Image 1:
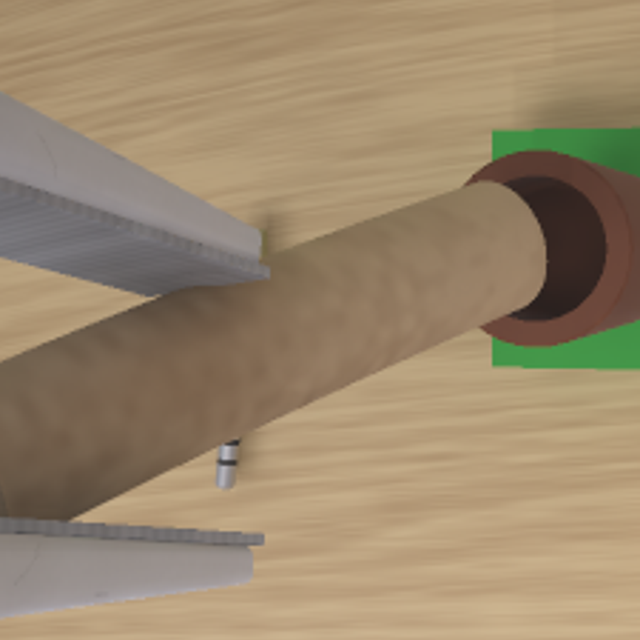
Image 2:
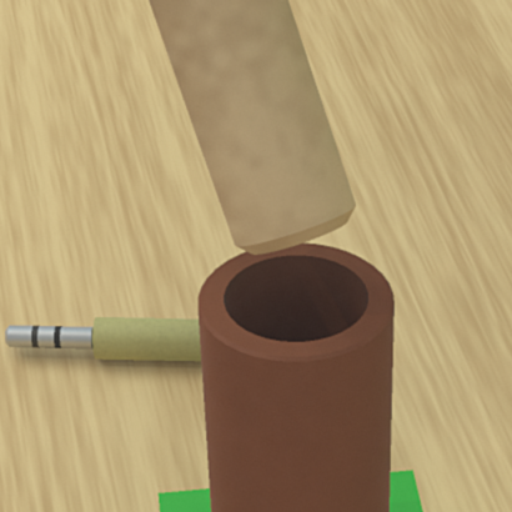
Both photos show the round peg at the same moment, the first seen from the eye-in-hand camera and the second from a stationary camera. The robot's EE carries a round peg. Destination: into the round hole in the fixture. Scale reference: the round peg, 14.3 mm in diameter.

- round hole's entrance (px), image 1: x=534, y=248
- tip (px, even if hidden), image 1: x=505, y=242
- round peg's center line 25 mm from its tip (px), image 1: x=328, y=312
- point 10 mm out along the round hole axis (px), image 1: x=511, y=248
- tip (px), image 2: x=299, y=237
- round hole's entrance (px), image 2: x=296, y=297
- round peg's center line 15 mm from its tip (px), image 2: x=255, y=107
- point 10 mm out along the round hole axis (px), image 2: x=294, y=224
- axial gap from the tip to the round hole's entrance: 7 mm
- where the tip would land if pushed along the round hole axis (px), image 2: x=300, y=289
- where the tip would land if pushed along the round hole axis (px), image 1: x=522, y=242
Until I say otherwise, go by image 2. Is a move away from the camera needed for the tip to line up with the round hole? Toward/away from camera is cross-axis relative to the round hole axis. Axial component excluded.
no
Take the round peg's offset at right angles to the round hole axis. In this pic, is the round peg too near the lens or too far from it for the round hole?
Too far
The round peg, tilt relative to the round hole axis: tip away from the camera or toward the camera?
toward
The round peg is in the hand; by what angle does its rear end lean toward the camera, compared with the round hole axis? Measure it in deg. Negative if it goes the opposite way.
-27
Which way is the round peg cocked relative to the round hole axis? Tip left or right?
right
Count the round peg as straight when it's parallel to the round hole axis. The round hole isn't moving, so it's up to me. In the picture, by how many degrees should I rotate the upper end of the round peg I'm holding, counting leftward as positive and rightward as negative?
-18°
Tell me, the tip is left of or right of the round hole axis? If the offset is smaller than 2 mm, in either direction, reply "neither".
neither
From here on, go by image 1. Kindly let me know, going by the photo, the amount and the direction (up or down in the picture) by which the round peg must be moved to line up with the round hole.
Down, 1 mm
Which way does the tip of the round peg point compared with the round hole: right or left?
Right
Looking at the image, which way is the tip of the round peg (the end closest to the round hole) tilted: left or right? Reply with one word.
right
